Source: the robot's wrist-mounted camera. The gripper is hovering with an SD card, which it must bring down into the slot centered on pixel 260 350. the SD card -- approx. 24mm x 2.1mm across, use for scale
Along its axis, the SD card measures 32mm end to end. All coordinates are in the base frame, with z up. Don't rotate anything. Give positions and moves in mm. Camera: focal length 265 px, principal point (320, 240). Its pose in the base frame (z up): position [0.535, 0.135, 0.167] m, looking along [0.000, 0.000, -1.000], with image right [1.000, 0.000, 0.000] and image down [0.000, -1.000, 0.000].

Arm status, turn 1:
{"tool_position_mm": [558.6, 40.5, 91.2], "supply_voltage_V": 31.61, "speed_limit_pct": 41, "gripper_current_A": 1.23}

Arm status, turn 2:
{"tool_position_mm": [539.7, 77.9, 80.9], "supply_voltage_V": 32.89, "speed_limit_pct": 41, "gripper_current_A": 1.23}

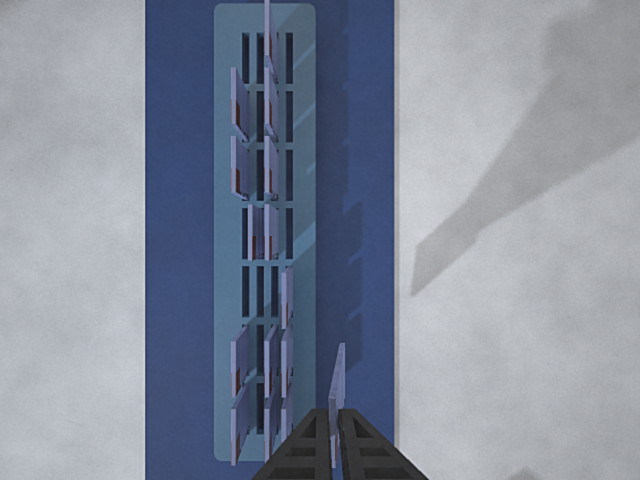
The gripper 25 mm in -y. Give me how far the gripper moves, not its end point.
[0.0, -25.0, 0.0]

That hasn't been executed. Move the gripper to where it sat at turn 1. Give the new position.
[558.6, 40.5, 91.2]
